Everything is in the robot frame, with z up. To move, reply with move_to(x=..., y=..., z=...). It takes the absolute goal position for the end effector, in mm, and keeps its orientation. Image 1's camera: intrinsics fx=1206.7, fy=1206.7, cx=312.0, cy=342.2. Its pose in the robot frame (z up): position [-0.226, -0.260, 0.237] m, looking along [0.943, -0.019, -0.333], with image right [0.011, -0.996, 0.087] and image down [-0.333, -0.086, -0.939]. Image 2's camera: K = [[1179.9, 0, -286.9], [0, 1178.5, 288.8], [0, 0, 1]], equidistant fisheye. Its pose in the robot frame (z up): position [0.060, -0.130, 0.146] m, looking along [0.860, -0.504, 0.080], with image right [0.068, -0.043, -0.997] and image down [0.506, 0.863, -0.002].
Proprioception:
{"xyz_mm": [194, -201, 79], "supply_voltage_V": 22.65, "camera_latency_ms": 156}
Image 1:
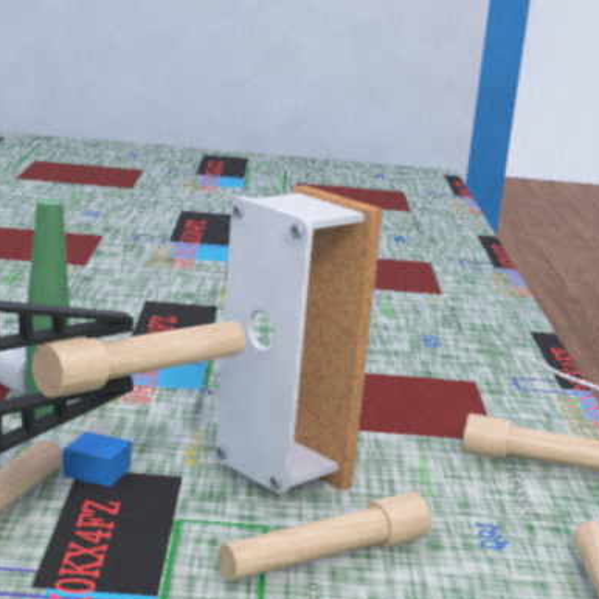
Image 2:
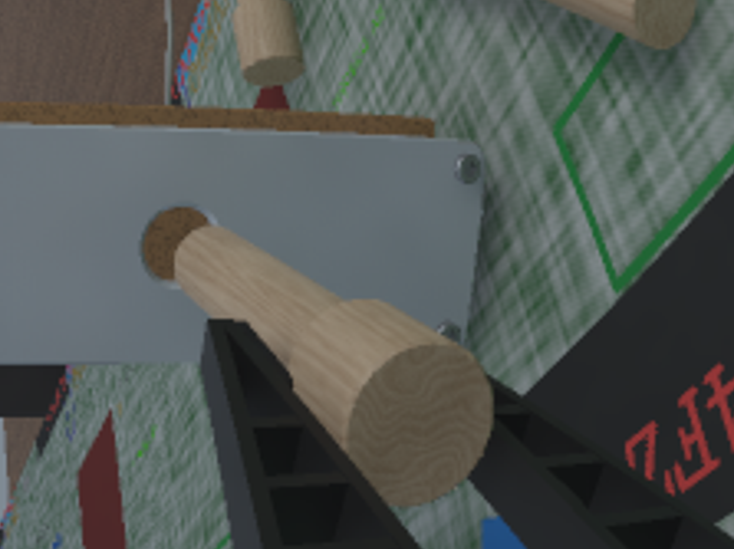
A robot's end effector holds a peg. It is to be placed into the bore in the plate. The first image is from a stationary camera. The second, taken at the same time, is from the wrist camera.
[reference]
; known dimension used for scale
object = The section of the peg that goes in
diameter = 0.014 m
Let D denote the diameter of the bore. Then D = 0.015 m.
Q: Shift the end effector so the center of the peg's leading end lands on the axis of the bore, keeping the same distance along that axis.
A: move_to(x=194, y=-201, z=80)
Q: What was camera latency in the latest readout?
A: 156 ms
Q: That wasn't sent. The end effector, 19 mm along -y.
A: move_to(x=194, y=-220, z=79)
